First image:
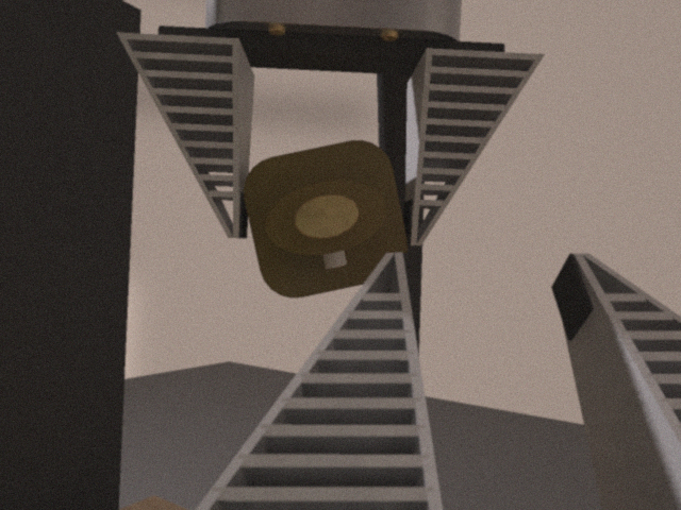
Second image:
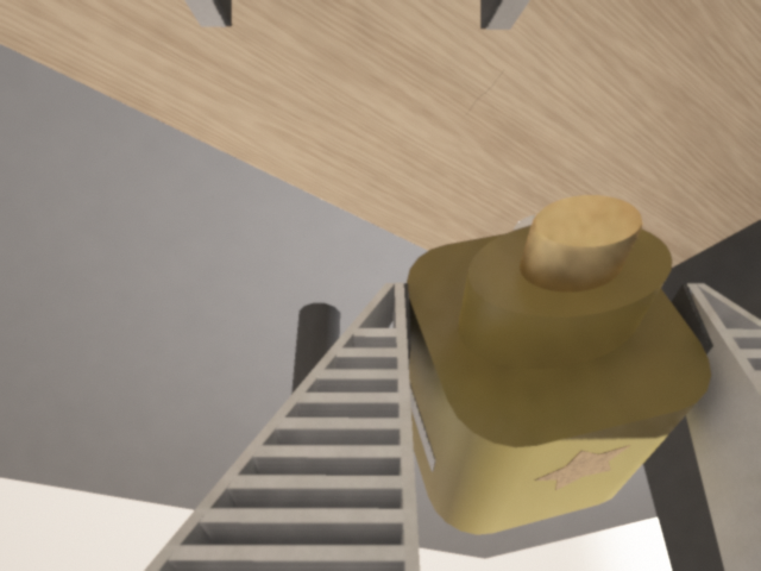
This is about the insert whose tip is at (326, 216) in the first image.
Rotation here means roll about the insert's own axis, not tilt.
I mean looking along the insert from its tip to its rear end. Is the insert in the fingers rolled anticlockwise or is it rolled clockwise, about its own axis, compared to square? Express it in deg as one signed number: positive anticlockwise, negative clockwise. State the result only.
14
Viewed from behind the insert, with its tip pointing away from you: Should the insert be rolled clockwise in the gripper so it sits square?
No
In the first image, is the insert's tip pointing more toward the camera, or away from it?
Toward
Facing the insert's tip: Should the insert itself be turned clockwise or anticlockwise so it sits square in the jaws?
Clockwise
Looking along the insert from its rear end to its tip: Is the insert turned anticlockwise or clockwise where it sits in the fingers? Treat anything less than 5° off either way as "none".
Clockwise
